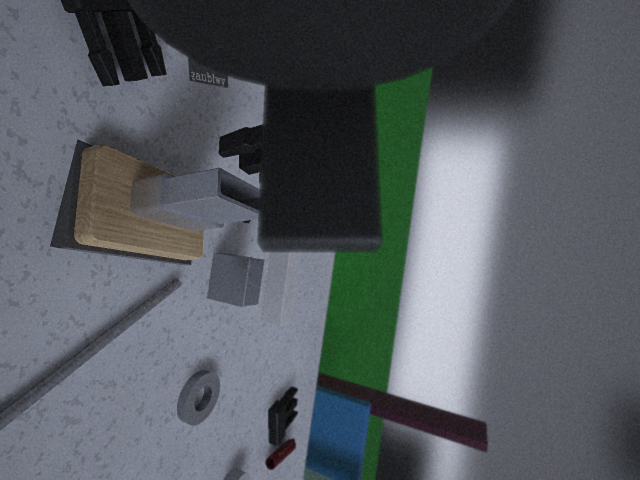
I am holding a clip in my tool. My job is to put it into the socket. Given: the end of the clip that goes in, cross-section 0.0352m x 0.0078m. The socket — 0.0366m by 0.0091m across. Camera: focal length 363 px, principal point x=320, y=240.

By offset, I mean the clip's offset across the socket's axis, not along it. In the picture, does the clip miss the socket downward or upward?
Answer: It misses upward in the picture.
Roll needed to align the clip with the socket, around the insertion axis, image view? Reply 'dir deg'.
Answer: ccw 5
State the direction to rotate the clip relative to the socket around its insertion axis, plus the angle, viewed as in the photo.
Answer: counterclockwise, 5°
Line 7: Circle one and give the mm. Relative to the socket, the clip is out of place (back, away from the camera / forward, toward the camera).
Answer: Forward, toward the camera, 11.2 mm
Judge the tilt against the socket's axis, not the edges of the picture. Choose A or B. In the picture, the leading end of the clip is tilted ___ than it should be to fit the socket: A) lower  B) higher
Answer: A
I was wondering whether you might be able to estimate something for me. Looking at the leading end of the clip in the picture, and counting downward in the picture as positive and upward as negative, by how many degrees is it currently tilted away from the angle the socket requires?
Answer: +2°
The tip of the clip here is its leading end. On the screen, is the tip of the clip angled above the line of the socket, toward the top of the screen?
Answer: No
